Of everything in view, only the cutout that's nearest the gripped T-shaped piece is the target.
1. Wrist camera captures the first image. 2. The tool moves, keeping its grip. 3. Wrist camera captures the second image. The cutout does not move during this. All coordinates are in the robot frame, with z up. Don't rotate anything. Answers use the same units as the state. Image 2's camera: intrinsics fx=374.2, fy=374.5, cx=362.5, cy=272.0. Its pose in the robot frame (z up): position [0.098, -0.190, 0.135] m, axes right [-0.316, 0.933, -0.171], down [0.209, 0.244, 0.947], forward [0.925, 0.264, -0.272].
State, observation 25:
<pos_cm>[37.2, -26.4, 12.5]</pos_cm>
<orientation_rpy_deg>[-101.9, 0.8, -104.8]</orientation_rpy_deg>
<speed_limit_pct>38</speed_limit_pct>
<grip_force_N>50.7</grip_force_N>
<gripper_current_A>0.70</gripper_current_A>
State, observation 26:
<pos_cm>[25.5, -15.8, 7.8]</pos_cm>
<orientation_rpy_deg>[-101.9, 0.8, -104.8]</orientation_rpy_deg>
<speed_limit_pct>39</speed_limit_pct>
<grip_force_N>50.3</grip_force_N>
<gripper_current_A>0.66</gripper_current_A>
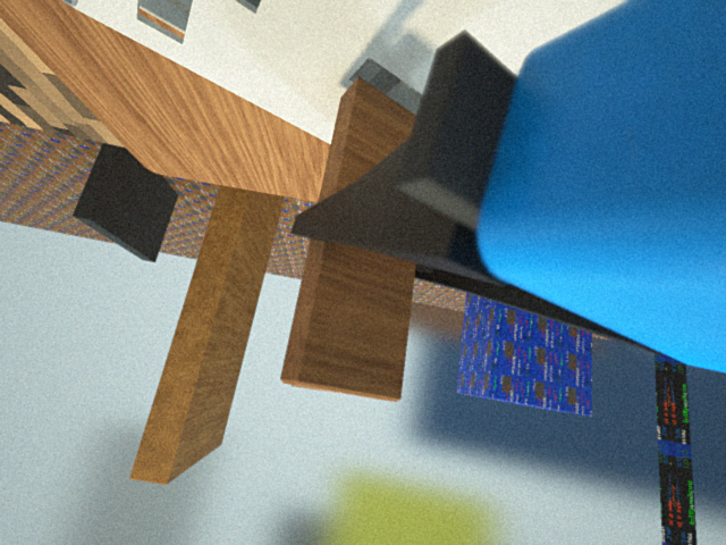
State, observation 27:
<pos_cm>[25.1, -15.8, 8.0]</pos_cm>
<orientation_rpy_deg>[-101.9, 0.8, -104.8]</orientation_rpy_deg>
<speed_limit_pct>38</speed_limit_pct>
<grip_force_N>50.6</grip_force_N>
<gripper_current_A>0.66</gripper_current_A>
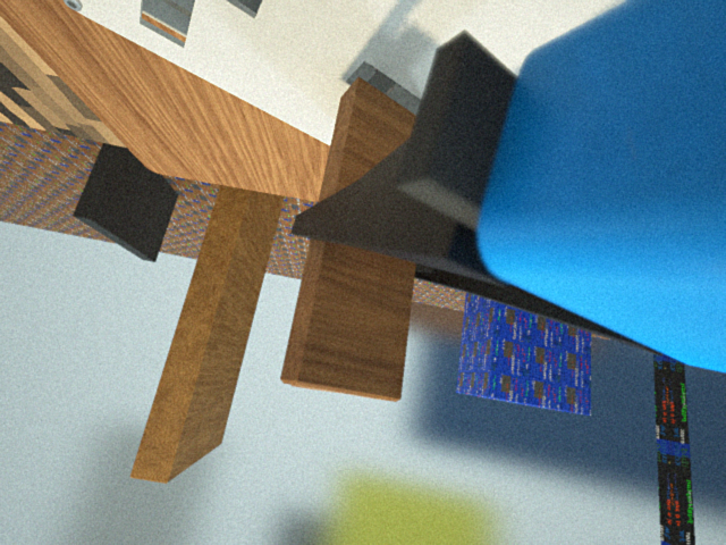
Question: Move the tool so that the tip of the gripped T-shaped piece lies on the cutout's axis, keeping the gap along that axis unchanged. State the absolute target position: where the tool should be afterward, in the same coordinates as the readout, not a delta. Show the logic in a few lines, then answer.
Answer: Now at [25.1, -15.8, 8.0]
Move by [-0.2, 0.1, 0.0]
x: 25.1 - 0.2 = 24.9
y: -15.8 + 0.1 = -15.7
z: 8.0 + 0.0 = 8.0
Answer: [24.9, -15.7, 8.0]

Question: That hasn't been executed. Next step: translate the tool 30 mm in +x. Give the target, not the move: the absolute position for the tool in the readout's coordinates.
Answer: [28.1, -15.8, 8.0]
